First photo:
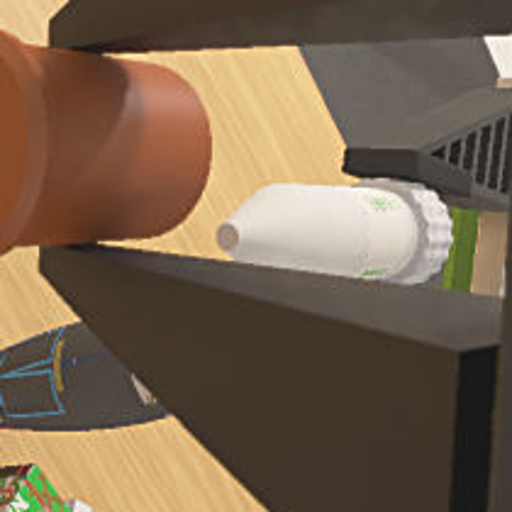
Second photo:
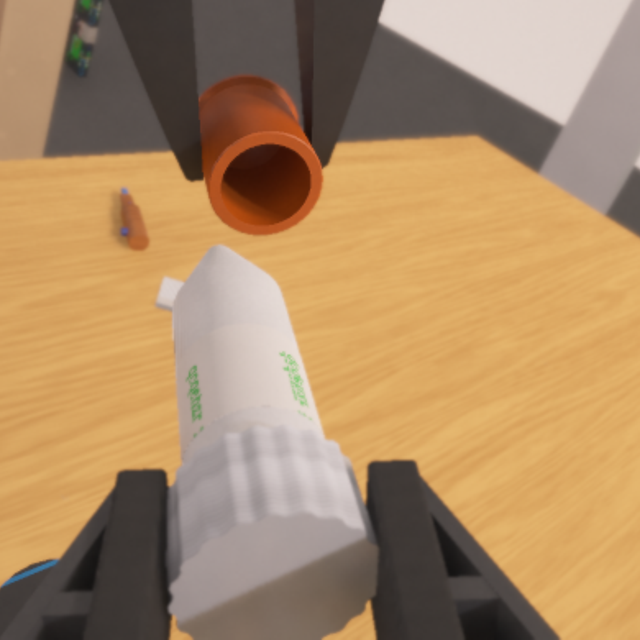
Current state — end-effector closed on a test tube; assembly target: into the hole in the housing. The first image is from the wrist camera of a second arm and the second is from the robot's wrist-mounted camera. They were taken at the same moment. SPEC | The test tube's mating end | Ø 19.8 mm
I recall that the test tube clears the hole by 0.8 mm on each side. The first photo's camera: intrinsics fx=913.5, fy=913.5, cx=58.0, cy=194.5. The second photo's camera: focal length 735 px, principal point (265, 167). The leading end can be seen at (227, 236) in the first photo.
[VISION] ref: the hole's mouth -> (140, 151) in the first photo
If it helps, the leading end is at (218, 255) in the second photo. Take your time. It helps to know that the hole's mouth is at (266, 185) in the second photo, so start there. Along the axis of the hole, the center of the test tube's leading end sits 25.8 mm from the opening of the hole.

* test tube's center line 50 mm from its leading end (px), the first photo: (358, 233)
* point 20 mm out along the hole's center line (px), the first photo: (215, 154)
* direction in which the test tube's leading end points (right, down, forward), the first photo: [-0.70, -0.02, -0.71]
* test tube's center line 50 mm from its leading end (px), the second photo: (253, 452)
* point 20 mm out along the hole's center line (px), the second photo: (283, 229)
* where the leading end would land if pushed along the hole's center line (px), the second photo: (204, 194)
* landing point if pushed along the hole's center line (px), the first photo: (133, 243)
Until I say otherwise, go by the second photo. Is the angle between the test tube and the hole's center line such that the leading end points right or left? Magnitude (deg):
right, 1 deg
